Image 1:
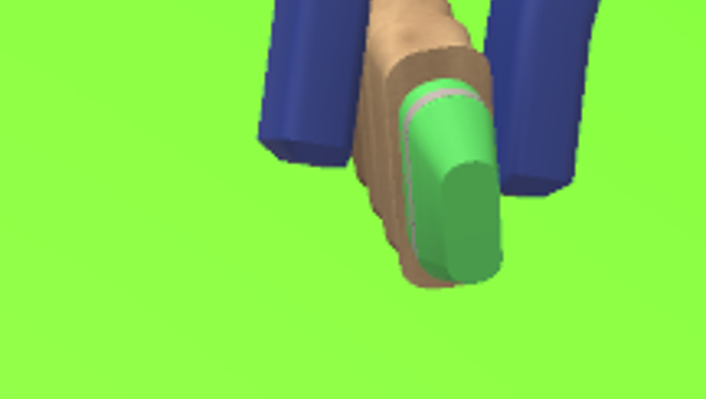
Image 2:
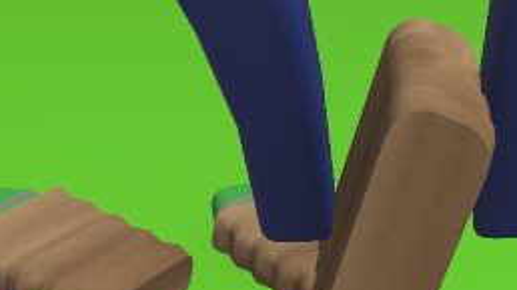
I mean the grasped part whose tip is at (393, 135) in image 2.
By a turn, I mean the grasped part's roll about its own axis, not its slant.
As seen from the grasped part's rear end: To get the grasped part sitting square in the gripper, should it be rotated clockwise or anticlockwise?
Anticlockwise

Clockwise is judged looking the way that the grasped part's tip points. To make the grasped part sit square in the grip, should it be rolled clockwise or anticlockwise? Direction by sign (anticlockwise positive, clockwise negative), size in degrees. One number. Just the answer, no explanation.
21

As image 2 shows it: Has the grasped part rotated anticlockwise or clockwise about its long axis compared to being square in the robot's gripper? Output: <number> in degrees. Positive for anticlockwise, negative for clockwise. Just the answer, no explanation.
-21

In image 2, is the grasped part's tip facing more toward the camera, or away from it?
Away

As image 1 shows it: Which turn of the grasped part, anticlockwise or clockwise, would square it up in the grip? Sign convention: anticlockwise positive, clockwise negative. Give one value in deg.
-21
